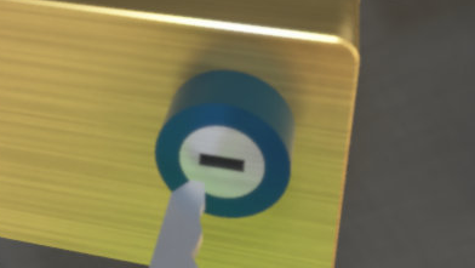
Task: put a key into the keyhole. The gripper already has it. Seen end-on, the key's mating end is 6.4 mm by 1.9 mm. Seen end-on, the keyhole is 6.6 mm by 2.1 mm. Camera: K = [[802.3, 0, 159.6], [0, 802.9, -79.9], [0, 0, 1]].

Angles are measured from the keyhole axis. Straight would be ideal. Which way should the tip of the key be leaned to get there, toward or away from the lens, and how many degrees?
Away from the lens, 5°

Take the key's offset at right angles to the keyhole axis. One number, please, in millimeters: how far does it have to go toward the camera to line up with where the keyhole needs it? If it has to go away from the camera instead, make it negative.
+3 mm

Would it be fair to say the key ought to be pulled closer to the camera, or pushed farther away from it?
pulled

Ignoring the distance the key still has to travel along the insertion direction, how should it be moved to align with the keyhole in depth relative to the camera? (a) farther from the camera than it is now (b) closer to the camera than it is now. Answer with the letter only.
b

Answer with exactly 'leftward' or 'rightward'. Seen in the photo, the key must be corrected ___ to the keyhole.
rightward

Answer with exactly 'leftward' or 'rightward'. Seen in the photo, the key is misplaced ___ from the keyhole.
leftward

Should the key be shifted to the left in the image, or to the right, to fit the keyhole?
It should be shifted to the right.
